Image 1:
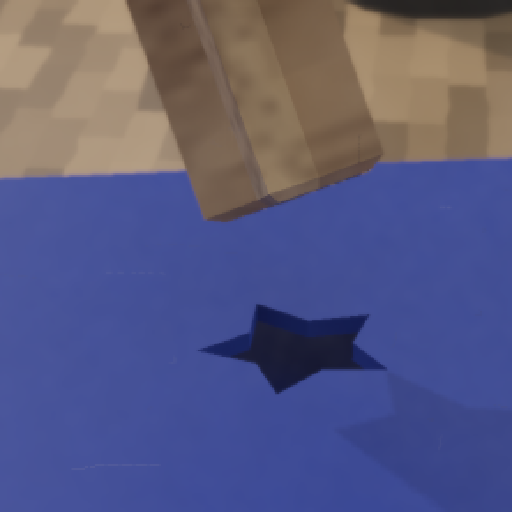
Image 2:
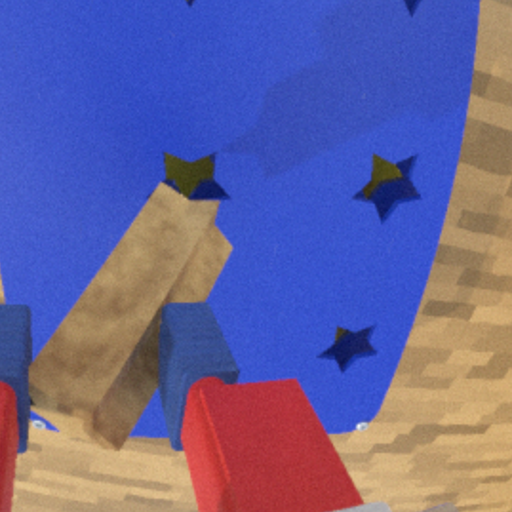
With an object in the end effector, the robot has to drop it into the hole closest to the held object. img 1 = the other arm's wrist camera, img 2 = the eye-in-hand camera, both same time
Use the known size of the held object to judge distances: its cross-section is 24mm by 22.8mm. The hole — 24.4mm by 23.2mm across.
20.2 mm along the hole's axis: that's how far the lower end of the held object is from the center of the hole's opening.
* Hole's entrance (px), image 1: [297, 345]
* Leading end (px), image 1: [305, 194]
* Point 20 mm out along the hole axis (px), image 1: [298, 198]
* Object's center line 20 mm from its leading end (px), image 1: [249, 34]
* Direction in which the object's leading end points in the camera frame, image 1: [0.34, 0.93, 0.13]
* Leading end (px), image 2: [190, 217]
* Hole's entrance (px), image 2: [189, 185]
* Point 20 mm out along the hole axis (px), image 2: [193, 220]
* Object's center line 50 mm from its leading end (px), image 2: [83, 387]
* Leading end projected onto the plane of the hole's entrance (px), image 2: [187, 182]
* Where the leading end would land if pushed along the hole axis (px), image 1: [304, 342]
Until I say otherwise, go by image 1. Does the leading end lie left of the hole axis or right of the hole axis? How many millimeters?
Right, 1 mm
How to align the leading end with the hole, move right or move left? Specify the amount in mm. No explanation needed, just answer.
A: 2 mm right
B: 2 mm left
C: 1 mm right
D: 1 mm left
D
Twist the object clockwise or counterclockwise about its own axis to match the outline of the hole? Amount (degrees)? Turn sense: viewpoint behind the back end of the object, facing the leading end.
Counterclockwise, 4°
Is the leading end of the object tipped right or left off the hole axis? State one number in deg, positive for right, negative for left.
+20
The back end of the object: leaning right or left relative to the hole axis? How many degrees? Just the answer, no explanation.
Left, 20°
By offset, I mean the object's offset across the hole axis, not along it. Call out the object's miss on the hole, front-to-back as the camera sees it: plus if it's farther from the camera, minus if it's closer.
+1 mm
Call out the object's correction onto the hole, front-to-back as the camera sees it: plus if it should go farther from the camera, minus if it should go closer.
-1 mm
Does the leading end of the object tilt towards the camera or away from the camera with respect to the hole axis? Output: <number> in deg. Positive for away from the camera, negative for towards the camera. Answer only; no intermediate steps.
-24
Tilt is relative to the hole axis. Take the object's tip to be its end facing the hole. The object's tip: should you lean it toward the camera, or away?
away
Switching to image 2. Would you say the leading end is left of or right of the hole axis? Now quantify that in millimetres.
Left, 1 mm
